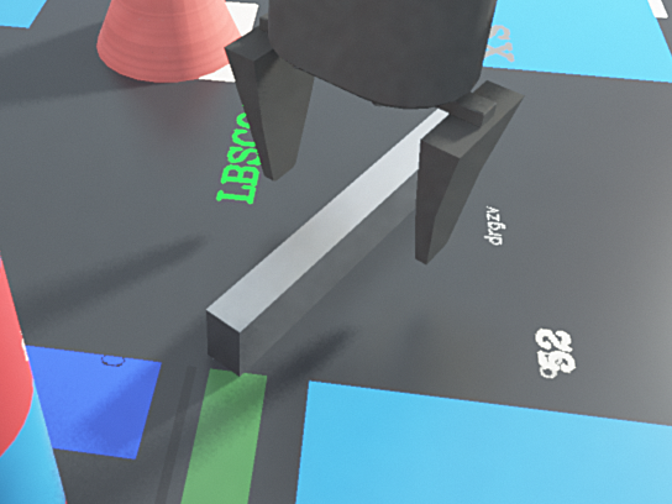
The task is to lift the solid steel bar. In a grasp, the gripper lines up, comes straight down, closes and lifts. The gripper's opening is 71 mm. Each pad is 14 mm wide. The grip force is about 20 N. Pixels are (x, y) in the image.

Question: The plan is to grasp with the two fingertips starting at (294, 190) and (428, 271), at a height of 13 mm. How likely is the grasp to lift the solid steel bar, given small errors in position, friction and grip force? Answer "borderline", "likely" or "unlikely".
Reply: likely
